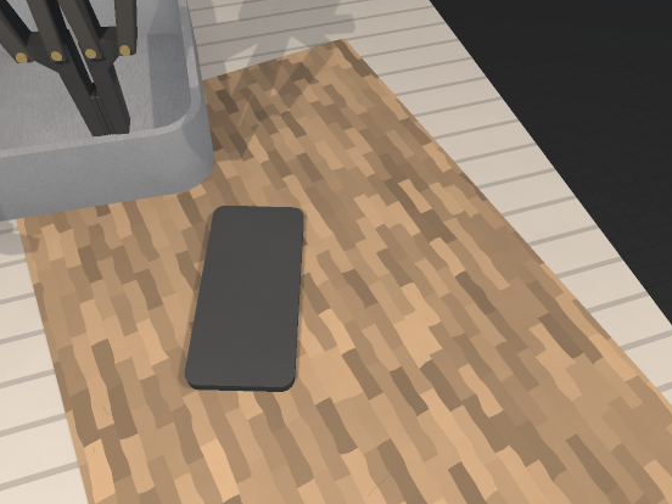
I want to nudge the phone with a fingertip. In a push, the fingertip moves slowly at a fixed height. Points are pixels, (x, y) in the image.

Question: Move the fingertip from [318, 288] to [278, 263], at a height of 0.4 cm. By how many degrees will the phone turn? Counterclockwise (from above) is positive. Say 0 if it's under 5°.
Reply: 20
